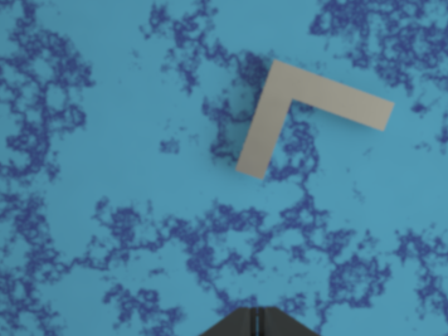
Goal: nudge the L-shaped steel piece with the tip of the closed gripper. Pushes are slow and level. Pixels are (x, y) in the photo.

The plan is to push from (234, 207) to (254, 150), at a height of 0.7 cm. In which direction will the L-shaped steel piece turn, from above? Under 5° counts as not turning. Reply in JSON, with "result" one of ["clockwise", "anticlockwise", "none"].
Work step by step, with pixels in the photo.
In the photo, it goes mostly up.
The center of mass is at (301, 111).
The push's line passes left of the center of mass.
Pushing up, left of the center of mass, turns it clockwise.
Answer: {"result": "clockwise"}
